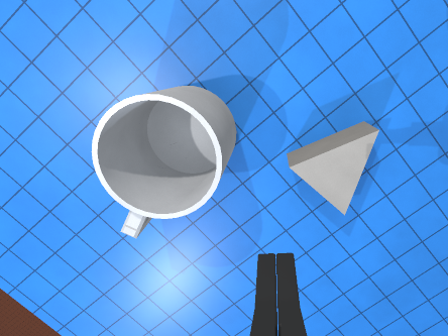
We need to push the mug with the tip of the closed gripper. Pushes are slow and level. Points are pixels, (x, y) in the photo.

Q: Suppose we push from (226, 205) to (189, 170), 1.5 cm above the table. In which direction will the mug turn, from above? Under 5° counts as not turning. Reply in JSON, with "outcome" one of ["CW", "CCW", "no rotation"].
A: {"outcome": "CW"}
